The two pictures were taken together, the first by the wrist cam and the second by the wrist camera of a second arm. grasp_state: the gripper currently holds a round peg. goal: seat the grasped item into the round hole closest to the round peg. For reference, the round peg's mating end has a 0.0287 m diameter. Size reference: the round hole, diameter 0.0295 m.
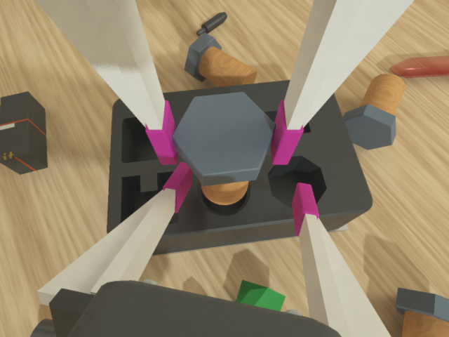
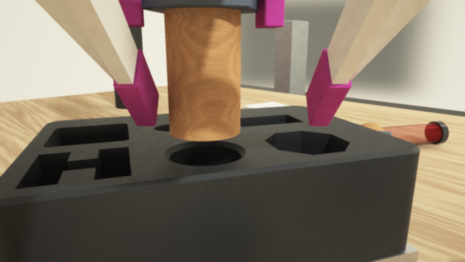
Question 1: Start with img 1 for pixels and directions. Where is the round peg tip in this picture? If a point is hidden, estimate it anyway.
(224, 182)

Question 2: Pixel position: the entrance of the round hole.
(224, 190)

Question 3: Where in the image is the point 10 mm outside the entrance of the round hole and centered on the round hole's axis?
(224, 184)

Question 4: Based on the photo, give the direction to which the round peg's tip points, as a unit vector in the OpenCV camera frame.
[0.00, 0.42, 0.91]

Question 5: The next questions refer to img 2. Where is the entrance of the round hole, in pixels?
(205, 151)

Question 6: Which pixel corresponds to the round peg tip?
(205, 131)

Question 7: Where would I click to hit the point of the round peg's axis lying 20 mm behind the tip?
(204, 82)

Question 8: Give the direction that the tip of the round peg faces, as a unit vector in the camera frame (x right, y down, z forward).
[0.00, 0.97, 0.25]

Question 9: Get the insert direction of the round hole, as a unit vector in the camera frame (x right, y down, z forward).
[0.00, 0.97, 0.25]

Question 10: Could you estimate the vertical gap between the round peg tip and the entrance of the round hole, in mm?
8.1

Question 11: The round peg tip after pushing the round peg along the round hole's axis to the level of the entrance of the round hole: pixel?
(205, 150)

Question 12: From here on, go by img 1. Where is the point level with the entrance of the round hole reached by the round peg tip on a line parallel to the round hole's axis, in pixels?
(224, 187)

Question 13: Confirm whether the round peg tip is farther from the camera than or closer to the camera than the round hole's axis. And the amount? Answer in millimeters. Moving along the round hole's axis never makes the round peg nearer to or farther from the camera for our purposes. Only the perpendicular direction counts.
2.0 mm farther

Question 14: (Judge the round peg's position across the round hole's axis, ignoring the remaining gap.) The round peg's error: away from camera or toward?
Away from the camera.

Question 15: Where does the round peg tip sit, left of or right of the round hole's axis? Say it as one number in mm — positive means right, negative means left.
0.3
